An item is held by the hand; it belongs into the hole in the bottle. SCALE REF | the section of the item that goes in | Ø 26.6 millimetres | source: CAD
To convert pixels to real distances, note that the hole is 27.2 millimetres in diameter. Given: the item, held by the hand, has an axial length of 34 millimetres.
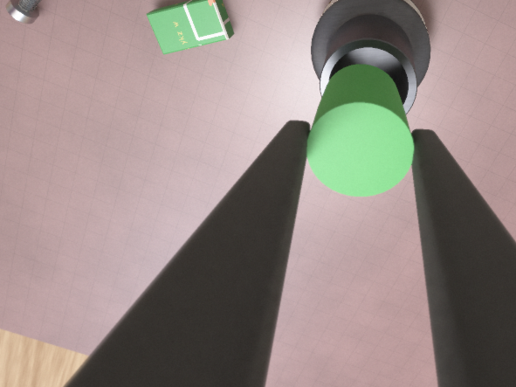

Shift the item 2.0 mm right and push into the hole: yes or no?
Yes. It's already straight, so go ahead.
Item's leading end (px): [361, 99]
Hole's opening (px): [368, 87]
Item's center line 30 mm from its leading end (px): [360, 144]
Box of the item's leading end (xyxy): [323, 64, 398, 133]
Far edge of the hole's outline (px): [365, 123]
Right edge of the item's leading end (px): [398, 102]
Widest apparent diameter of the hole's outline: 80 px
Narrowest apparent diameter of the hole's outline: 76 px
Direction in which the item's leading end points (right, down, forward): [-0.01, -0.49, 0.87]
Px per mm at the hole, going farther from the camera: 2.8
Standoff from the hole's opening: 11.6 mm
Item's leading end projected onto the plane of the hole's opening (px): [362, 87]
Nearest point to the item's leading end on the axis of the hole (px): [367, 99]
